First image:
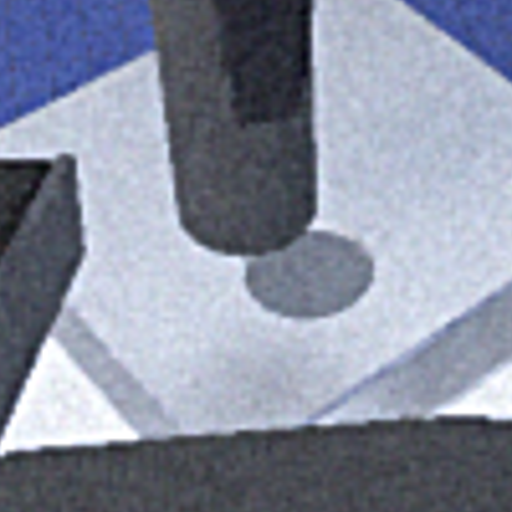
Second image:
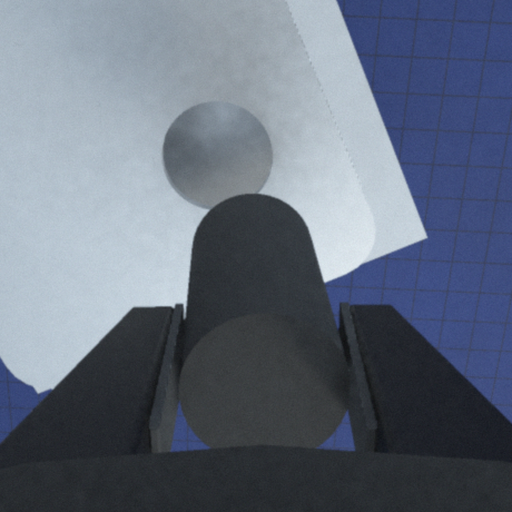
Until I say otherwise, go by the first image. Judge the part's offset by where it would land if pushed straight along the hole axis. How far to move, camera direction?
9.3 mm away from the camera.

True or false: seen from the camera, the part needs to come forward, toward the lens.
False

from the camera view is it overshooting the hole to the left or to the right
to the left

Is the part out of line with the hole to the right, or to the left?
left

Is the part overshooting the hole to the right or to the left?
left

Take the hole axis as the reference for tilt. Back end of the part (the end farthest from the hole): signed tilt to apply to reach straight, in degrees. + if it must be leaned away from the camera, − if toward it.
2°
